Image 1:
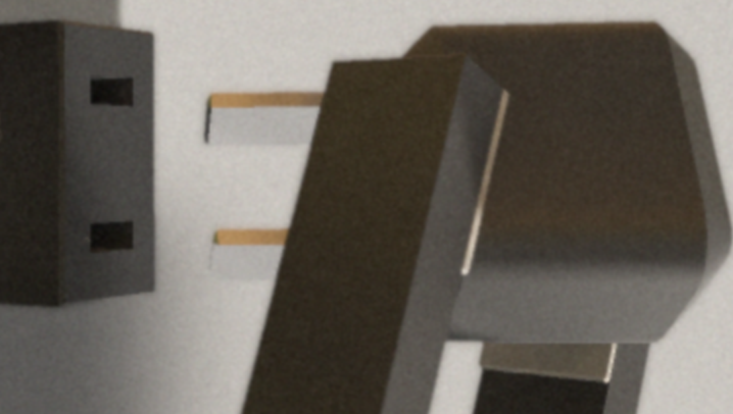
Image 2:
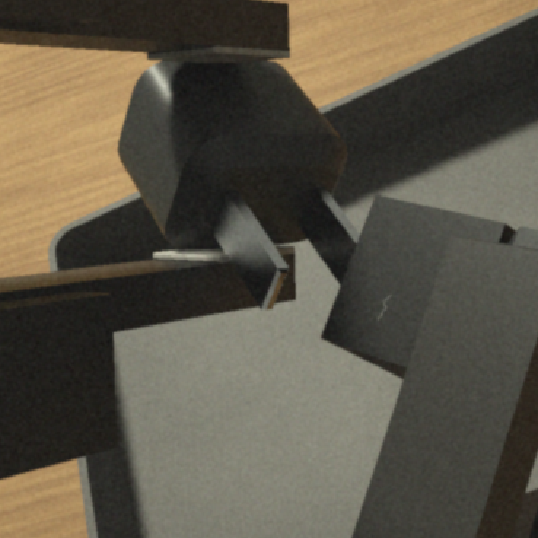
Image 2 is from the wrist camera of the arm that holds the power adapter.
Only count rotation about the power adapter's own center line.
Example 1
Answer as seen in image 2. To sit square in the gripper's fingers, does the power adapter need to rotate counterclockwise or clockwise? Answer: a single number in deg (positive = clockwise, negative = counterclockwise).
-1
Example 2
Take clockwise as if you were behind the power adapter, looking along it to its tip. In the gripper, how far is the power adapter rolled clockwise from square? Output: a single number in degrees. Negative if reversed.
-1
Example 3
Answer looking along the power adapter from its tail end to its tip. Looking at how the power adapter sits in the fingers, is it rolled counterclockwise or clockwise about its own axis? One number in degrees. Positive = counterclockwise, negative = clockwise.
+1
